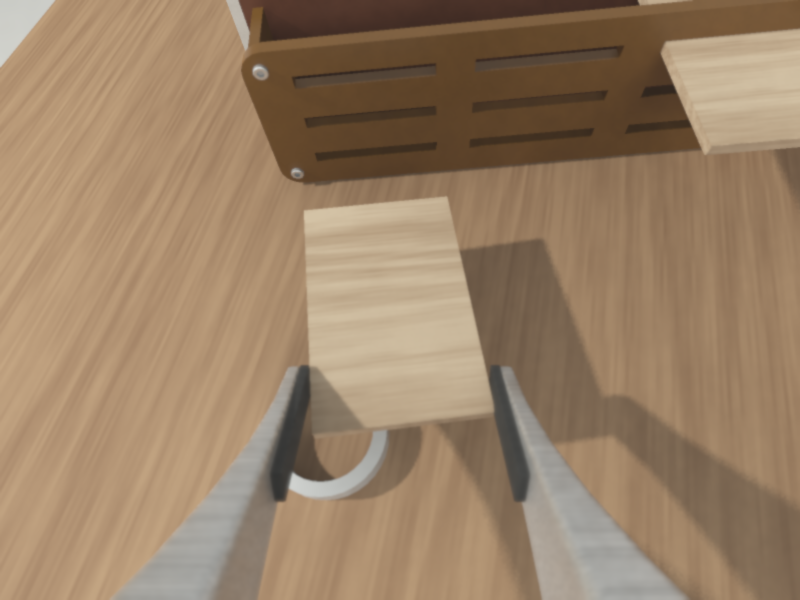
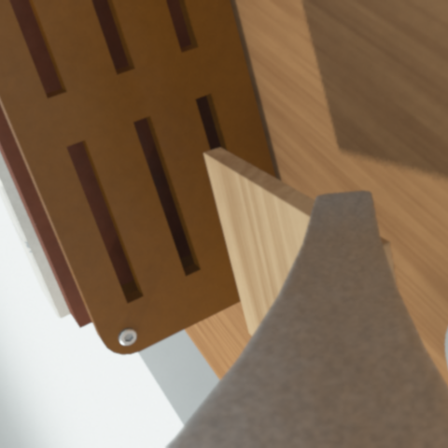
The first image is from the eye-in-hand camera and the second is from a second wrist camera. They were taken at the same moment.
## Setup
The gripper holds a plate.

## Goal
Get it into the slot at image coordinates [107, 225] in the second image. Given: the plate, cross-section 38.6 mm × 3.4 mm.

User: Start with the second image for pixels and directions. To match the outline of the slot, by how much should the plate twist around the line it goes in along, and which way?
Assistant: Anticlockwise, 3.8°.
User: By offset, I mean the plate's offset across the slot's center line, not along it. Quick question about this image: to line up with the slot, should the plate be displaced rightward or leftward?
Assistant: It should be displaced leftward.
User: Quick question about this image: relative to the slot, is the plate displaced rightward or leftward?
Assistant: It's displaced rightward.
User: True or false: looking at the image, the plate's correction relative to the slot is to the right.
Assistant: False
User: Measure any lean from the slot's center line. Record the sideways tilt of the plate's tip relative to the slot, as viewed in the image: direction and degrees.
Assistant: Right, 3.5°
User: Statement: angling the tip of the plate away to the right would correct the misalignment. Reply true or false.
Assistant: false
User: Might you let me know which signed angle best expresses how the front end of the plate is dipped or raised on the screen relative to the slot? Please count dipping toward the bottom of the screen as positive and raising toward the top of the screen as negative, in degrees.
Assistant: +3.5°
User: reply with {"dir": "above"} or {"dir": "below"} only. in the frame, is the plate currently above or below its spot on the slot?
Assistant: {"dir": "above"}
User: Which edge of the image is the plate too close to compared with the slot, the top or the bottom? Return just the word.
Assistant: top
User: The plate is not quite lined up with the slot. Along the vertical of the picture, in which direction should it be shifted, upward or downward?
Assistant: Downward
